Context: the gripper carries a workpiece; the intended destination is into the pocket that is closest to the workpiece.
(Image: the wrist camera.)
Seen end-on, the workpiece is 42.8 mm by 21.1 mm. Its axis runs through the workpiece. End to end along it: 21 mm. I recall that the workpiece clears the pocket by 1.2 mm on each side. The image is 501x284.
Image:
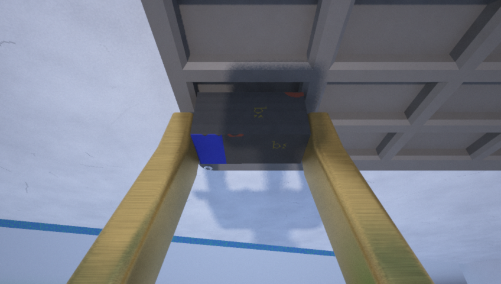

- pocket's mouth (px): [248, 105]
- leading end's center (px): [250, 109]
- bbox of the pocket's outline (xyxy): [191, 85, 304, 122]
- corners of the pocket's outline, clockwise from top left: [191, 85], [304, 85], [295, 122], [201, 122]
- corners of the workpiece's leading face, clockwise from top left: [197, 92], [303, 92], [295, 124], [205, 125]
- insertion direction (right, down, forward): [0.00, -0.82, 0.57]
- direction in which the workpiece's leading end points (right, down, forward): [0.00, -0.82, 0.57]
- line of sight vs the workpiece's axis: 48°
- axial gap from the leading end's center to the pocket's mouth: 1.8 mm
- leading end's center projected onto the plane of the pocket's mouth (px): [250, 106]
